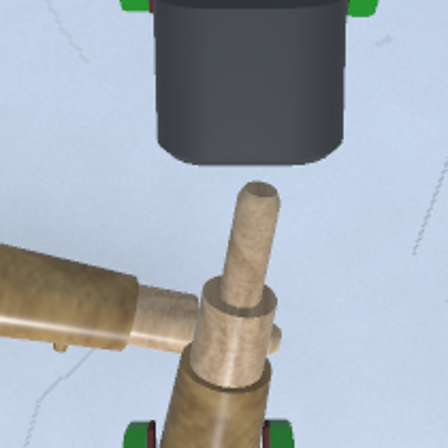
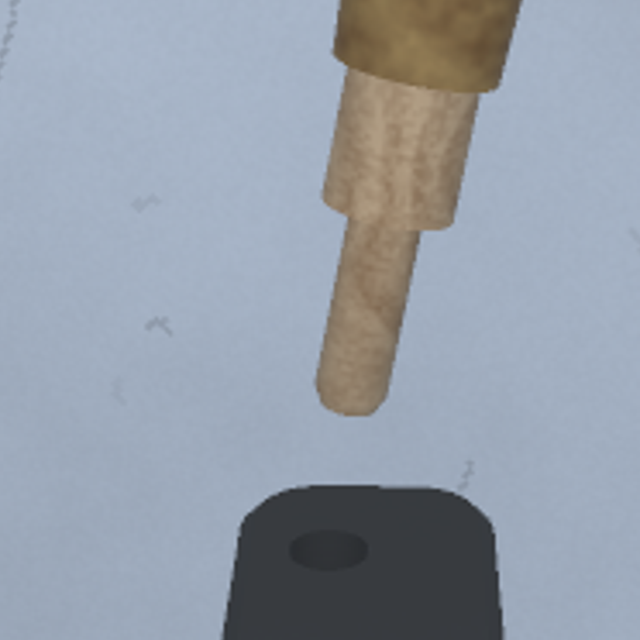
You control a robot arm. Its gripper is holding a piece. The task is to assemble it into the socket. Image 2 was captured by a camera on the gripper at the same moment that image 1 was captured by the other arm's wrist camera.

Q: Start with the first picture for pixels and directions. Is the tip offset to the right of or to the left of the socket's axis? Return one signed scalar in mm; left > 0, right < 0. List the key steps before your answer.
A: Tip at (261, 189), socket at (271, 97)
Gap along the axis ≈ 11.8 mm
Pushed straight in, it lands at (261, 97)
Its miss has a component of 10.7 px left
Scale that way ≈ 8.39 px/mm
Offset = 10.7 / 8.39 = 1.3 mm
So: 1.3
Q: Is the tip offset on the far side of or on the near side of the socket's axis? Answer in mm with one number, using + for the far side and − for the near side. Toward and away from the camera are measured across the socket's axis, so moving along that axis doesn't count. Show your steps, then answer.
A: The first picture: tip at (261, 189), socket at (271, 97)
The second picture: tip at (347, 405), socket at (328, 550)
Let g be the gap along the axis, d the offset away from the first picture's camera, and s the offset to the right in the first picture
s ≈ -1.3 mm
In the first picture it looks 11.2 mm out along the axis: 0.94 g - 0.34 d = 11.2
In the second picture it looks 10.3 mm out along the axis: 0.87 g + 0.49 d = 10.3
Solving: g = 11.9 mm, d = -0.1 mm
So: -0.1
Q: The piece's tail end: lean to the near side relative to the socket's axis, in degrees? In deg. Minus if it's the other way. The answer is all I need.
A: -3
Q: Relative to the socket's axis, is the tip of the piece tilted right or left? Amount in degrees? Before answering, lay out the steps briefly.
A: Tip at (261, 189)
30 mm back along its center line: (220, 390)
If it were straight, that would be at (260, 401)
The difference has a component of 40.1 px left
At about 7.65 px/mm, that's 40.1 / 7.65 = 5.2 mm
Its tail end leans asin(5.2 / 30) = 10° that way, so its tip points right
So: right, 10°
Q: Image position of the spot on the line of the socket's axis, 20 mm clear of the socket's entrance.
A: (271, 249)
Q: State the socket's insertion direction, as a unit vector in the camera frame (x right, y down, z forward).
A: [0.00, -0.95, -0.31]
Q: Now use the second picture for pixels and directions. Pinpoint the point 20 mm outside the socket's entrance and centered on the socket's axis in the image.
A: (331, 301)
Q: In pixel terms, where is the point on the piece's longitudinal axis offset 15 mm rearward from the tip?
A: (387, 212)
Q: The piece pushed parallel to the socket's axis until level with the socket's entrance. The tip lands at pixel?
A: (345, 550)
